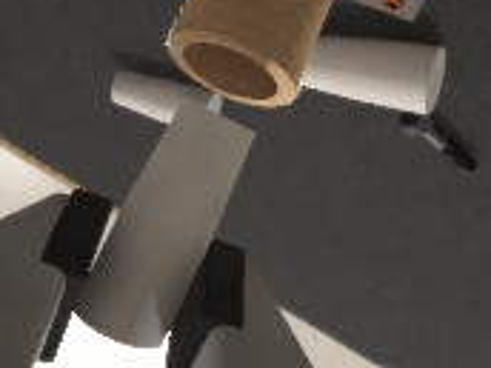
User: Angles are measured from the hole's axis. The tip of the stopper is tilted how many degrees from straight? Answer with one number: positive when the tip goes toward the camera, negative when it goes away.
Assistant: +19.5°

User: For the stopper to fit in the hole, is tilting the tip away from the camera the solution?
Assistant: Yes

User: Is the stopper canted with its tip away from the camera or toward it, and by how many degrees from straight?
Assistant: Tip toward the camera, 19.5°

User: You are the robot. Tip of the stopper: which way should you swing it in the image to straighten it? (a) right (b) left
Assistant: b

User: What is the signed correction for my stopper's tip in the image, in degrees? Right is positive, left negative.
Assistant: -2.8°

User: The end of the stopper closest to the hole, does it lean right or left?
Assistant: It leans right.

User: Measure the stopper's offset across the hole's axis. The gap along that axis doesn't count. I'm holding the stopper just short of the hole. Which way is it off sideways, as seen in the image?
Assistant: Right.

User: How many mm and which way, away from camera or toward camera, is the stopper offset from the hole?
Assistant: 4.5 mm away from the camera.
